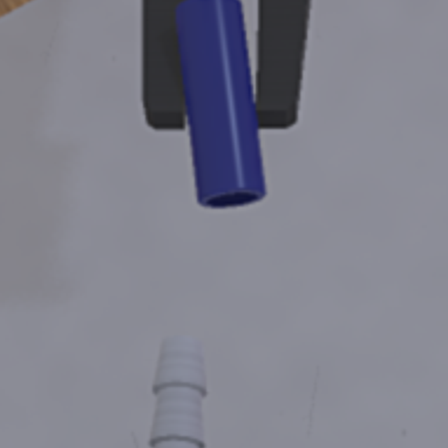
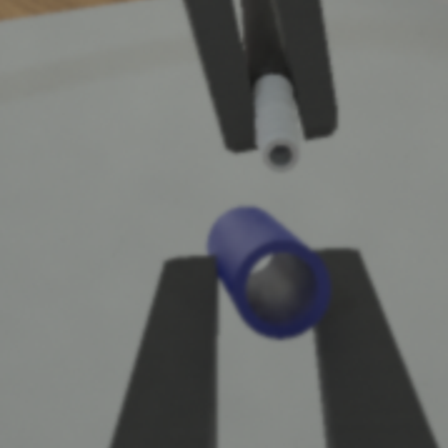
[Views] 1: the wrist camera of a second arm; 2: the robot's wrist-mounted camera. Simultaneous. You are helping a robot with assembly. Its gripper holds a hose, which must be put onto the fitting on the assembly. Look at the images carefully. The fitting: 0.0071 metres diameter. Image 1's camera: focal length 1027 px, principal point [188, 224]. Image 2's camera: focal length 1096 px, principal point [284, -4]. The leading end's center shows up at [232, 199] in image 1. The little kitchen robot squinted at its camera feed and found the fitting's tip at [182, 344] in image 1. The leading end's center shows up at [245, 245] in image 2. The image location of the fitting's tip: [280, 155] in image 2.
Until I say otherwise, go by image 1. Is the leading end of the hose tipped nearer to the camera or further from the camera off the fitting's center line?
further
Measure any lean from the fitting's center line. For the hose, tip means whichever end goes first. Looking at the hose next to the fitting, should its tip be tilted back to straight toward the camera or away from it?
Its tip should be tilted back toward the camera.
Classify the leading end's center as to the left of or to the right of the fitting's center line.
right
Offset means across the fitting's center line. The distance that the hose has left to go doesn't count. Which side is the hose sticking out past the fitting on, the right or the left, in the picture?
right
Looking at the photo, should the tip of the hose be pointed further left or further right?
It should be pointed further left.
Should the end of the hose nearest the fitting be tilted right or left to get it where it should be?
left
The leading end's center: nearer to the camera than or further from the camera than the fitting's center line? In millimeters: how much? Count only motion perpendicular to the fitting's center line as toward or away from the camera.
further, 1.7 mm
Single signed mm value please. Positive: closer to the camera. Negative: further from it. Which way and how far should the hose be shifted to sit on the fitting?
1.7
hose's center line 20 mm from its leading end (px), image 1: [216, 70]
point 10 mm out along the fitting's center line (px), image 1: [185, 277]
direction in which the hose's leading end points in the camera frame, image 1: [0.11, 0.97, -0.23]
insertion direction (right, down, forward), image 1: [-0.04, 0.86, -0.51]
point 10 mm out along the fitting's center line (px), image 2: [284, 182]
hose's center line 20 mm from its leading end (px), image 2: [267, 272]
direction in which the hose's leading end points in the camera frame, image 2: [-0.16, 0.07, 0.98]
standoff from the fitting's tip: 23.8 mm
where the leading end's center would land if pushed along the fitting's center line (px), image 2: [242, 171]
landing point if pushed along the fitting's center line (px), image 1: [227, 351]
